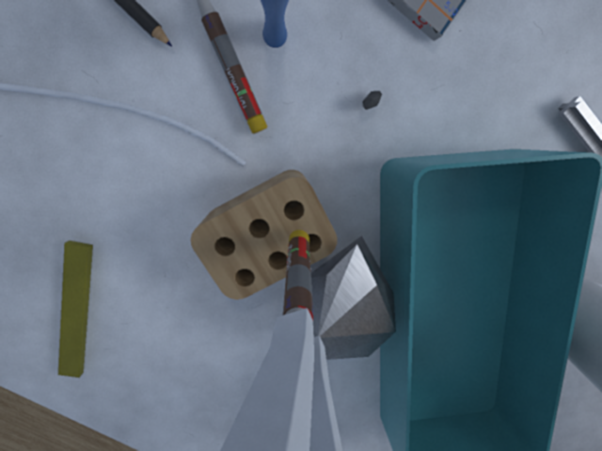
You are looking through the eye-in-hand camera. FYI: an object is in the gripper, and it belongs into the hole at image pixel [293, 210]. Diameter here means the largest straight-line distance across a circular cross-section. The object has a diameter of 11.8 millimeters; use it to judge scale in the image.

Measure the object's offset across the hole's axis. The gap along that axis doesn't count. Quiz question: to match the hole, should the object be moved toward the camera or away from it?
Toward it
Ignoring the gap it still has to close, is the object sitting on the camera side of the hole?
No
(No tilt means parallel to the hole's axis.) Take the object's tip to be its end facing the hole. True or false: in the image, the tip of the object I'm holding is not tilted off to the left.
True
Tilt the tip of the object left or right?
Left
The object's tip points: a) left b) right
b
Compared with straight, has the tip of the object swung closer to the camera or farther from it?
closer
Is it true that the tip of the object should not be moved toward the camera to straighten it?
Yes
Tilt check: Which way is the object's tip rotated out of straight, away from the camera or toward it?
The tip is rotated 6° toward the camera.
